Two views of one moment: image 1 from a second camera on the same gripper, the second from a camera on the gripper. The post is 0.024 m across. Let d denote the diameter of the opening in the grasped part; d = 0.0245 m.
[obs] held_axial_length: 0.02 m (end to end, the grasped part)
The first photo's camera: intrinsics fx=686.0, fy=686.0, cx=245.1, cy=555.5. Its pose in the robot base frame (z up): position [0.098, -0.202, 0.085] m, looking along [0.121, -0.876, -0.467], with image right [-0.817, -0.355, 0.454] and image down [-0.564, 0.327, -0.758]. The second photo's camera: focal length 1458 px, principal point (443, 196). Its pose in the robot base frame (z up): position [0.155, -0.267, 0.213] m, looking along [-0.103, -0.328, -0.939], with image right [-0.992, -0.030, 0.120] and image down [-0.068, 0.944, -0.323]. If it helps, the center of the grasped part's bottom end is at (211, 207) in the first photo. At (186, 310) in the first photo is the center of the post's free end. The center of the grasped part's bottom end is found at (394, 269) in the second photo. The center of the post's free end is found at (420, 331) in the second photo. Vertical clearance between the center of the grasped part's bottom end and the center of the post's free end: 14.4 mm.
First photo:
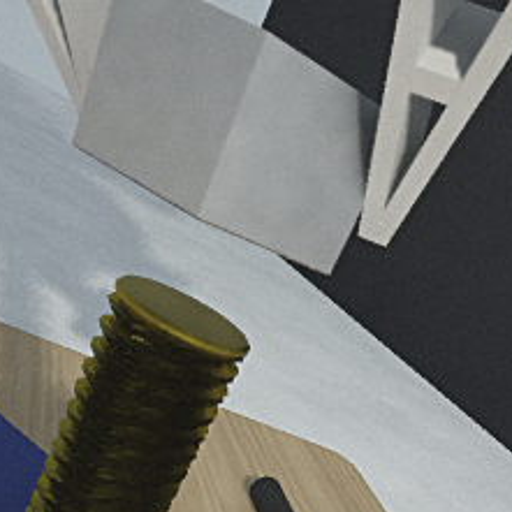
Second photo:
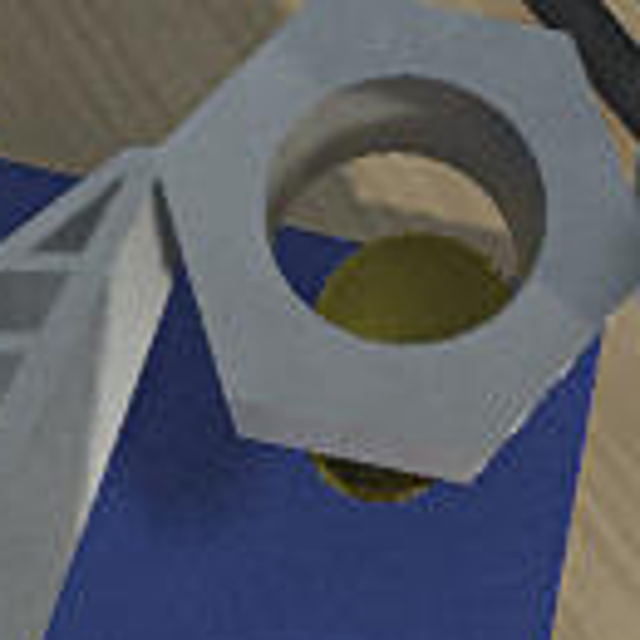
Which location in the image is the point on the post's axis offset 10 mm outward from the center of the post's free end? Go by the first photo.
(214, 248)
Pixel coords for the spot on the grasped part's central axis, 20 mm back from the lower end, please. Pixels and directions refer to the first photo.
(268, 59)
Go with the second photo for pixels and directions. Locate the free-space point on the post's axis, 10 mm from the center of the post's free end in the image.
(430, 308)
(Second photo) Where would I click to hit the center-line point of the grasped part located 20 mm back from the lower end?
(406, 207)
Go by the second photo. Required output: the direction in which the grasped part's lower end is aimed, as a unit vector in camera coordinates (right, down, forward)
[-0.08, 0.31, 0.95]
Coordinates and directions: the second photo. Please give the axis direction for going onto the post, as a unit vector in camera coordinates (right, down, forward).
[-0.12, 0.32, 0.94]
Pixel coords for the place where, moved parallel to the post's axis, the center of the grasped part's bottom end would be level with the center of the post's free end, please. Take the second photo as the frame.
(383, 306)
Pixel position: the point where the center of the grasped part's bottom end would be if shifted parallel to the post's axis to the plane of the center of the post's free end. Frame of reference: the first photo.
(173, 296)
